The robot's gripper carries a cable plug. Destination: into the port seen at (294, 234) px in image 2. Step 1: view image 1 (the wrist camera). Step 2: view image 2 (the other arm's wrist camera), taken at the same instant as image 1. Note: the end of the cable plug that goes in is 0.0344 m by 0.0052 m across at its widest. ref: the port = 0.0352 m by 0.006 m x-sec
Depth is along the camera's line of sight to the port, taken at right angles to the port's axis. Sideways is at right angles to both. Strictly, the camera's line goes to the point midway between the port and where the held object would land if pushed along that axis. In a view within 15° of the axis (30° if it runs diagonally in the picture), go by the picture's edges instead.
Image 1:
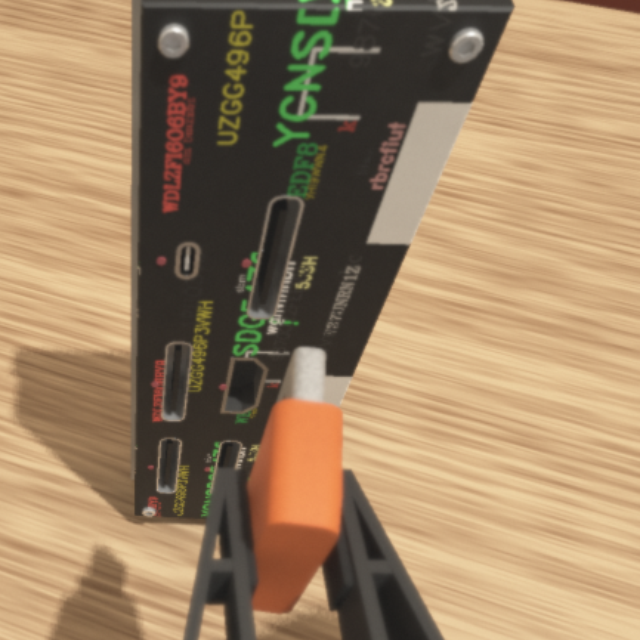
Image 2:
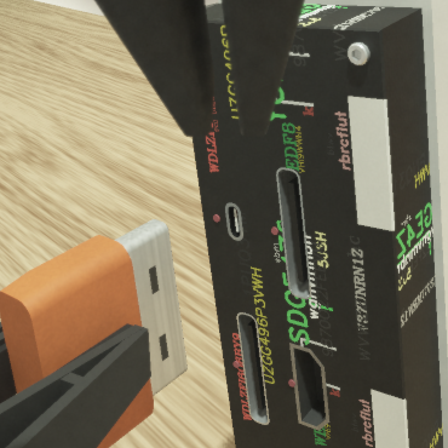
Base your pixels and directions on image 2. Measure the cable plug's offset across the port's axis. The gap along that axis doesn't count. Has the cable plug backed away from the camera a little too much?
No
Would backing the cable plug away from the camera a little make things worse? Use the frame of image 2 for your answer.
No
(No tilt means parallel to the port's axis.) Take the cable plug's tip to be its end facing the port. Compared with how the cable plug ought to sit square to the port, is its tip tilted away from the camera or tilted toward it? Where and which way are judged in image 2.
Toward it
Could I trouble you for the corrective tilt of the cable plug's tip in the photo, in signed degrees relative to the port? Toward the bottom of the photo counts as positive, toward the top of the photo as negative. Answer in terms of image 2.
-4°
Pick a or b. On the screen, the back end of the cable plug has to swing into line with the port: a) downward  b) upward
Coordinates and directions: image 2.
a
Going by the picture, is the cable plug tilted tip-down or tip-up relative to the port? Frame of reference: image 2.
tip-down
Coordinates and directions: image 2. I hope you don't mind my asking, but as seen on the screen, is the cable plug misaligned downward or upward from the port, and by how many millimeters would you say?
Upward, 6.5 mm
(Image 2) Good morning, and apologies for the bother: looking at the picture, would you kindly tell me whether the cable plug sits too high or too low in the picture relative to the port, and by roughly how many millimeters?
Too high, by 6.5 mm
